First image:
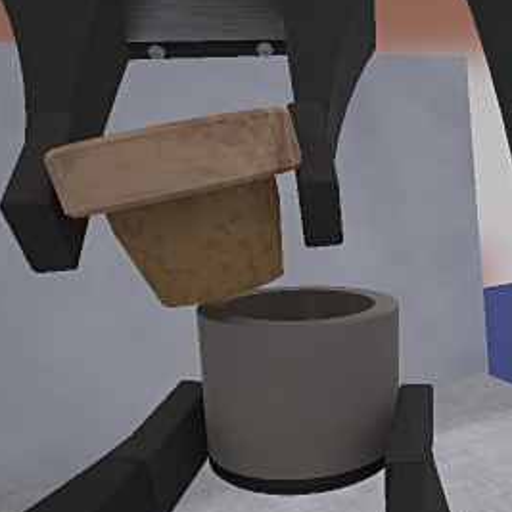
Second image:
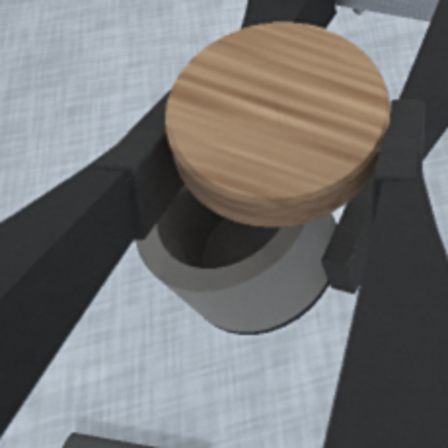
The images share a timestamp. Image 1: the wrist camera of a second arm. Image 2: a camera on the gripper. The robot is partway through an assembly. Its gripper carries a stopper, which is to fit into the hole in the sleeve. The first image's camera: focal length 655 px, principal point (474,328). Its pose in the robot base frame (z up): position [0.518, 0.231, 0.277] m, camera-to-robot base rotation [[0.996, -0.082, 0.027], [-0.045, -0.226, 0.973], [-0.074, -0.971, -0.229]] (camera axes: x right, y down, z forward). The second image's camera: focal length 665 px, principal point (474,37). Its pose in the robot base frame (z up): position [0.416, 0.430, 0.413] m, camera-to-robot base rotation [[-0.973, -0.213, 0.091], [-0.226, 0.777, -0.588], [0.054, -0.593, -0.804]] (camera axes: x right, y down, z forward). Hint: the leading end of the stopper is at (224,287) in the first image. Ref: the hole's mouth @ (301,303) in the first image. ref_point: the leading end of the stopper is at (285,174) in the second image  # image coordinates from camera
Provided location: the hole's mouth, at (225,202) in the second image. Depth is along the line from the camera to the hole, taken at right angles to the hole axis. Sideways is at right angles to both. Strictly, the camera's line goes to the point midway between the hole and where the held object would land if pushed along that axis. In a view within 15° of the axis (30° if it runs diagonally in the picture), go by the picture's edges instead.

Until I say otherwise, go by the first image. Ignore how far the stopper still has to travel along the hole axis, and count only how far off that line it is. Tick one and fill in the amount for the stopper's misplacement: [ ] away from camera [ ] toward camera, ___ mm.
Toward camera, 4.1 mm
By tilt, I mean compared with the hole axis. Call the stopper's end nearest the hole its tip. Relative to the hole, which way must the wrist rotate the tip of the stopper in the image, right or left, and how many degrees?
Left, 13 degrees
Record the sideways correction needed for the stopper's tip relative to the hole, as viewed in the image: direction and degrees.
Left, 13°
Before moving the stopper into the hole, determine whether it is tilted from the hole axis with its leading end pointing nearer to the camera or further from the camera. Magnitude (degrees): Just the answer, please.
0°
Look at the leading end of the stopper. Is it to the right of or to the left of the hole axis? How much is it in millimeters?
15.8 mm left
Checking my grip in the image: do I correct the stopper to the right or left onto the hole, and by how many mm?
Right, 15.8 mm
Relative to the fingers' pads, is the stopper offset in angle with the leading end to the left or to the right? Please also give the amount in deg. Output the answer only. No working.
8° right
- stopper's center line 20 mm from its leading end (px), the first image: (193,193)
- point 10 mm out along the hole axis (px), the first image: (299,260)
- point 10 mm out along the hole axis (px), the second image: (211,184)
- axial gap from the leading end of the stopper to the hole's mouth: 5.1 mm
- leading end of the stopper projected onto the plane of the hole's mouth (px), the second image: (290,184)
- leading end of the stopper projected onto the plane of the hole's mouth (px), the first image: (226,310)
